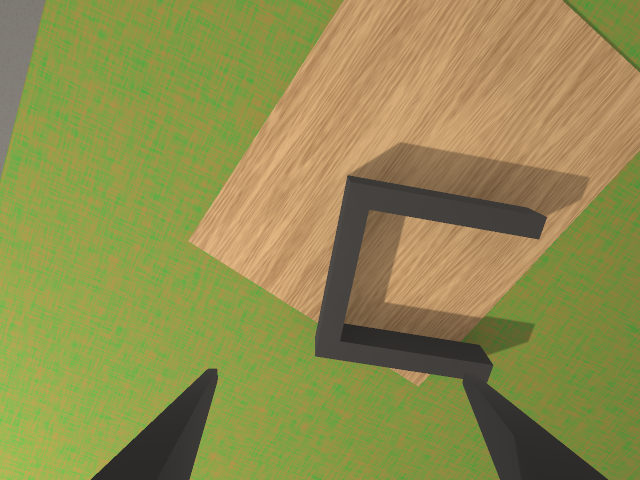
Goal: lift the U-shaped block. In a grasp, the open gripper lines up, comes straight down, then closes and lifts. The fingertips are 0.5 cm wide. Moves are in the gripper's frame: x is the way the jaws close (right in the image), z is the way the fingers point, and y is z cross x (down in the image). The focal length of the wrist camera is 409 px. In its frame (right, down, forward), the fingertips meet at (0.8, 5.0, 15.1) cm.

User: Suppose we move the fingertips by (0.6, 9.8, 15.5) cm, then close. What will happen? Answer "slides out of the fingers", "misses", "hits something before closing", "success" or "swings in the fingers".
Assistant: hits something before closing
